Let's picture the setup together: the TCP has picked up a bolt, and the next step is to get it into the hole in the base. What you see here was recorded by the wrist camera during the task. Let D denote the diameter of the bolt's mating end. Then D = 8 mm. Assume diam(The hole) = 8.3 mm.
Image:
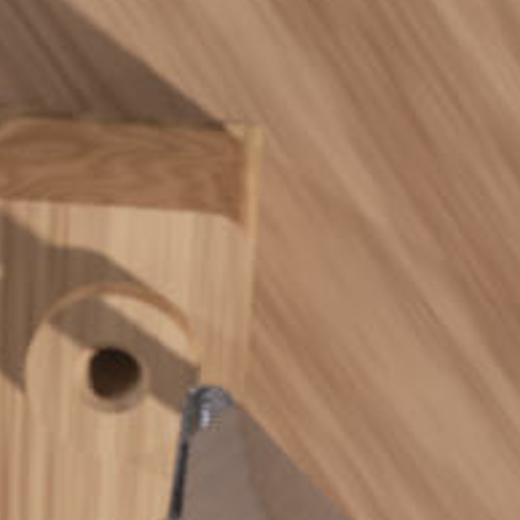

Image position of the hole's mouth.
(111, 378)
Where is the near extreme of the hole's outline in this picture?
(115, 351)
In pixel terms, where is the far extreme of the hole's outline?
(107, 404)
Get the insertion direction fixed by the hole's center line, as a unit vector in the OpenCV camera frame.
[0.03, -0.25, 0.97]
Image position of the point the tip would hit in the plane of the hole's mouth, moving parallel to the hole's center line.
(209, 407)
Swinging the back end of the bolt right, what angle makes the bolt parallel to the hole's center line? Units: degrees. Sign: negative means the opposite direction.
0
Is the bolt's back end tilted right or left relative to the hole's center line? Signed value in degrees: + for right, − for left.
0
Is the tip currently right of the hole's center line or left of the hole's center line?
Right
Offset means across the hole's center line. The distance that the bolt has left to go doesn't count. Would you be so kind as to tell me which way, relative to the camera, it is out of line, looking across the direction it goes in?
Away from the camera
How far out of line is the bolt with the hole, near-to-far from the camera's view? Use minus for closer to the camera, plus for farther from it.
+1.8 mm
